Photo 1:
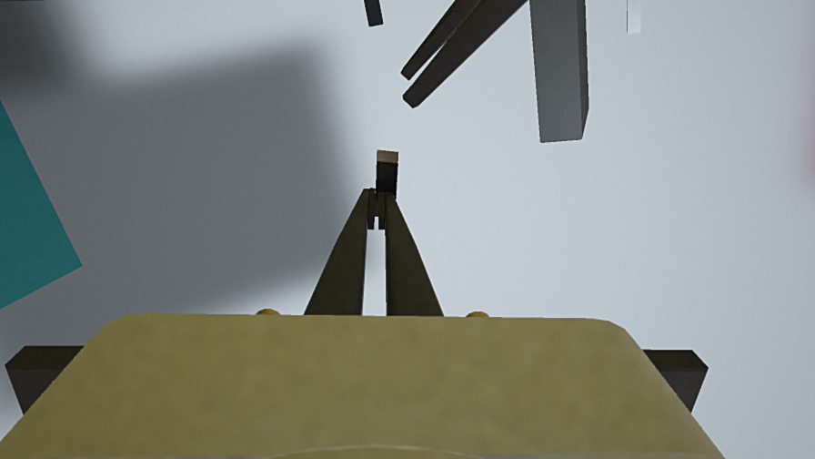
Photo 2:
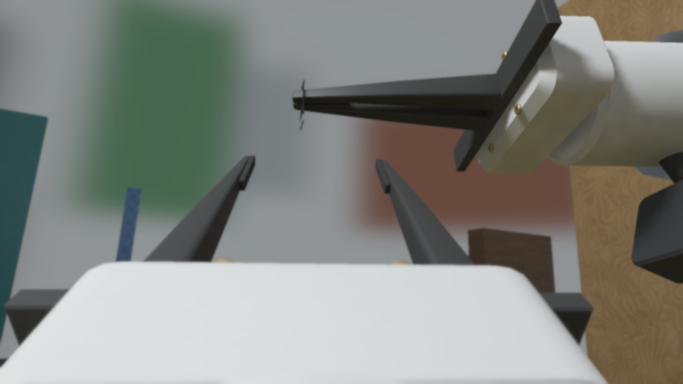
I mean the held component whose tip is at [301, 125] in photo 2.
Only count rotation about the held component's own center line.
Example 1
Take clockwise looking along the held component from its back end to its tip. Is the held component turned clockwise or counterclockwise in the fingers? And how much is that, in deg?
12 deg counterclockwise
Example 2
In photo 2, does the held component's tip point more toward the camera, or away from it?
Toward
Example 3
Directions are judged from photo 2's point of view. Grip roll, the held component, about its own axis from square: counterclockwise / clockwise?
Clockwise
